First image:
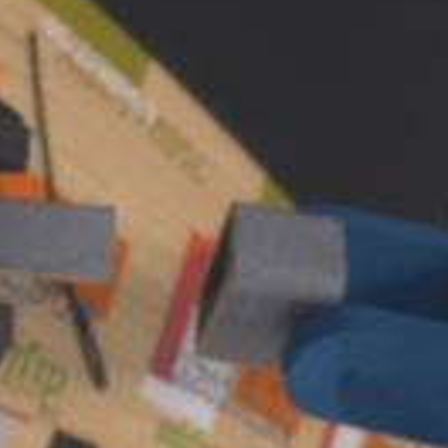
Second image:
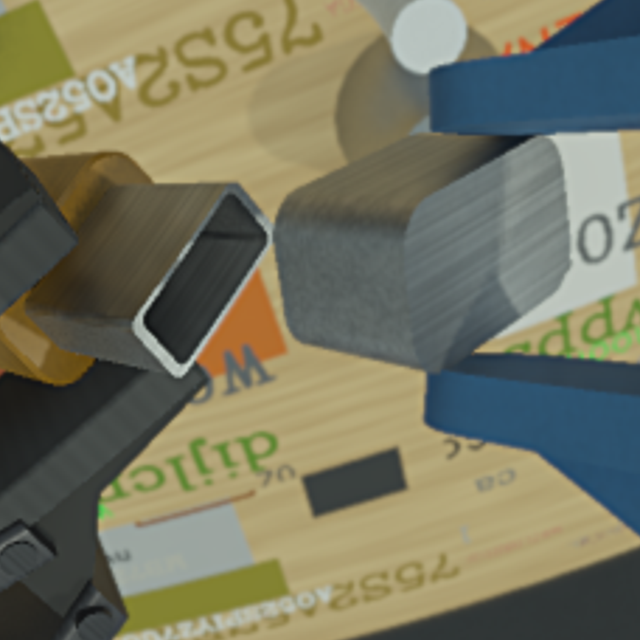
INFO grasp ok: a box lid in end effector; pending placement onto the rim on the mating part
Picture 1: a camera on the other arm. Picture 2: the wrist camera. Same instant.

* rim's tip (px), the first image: (110, 248)
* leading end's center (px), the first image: (213, 282)
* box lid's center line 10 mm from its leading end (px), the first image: (283, 294)
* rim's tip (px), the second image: (208, 278)
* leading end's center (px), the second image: (366, 235)
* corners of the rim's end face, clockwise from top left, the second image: (233, 175), (279, 232), (179, 381), (128, 326)
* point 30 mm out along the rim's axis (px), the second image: (439, 299)
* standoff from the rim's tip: 14.7 mm
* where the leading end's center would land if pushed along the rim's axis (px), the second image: (264, 232)
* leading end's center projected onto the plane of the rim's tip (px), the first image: (106, 272)
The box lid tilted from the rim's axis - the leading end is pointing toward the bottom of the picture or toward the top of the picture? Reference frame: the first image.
up
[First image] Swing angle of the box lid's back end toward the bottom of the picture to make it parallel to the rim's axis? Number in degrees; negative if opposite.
-5
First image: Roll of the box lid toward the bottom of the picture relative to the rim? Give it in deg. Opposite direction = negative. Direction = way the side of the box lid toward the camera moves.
-31
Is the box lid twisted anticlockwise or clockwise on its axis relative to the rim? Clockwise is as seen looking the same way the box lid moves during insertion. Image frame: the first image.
clockwise
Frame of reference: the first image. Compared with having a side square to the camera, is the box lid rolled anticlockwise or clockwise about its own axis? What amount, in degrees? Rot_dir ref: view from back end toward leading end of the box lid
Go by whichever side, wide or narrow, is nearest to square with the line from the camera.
clockwise, 35 degrees
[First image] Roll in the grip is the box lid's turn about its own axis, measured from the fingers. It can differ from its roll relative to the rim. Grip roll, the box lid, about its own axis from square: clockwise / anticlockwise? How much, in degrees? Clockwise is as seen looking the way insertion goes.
anticlockwise, 18 degrees
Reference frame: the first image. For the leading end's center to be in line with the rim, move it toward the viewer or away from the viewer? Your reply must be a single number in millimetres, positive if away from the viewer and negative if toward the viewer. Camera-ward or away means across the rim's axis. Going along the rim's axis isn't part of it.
-7.7
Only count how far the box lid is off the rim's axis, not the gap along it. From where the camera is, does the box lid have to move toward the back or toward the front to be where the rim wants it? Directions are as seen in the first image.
front
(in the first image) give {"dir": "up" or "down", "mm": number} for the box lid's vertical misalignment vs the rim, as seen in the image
{"dir": "down", "mm": 3.2}
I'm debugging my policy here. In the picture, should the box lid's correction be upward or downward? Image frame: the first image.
Upward
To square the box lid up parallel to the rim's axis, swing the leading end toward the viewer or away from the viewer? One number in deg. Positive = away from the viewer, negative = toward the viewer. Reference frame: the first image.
-1
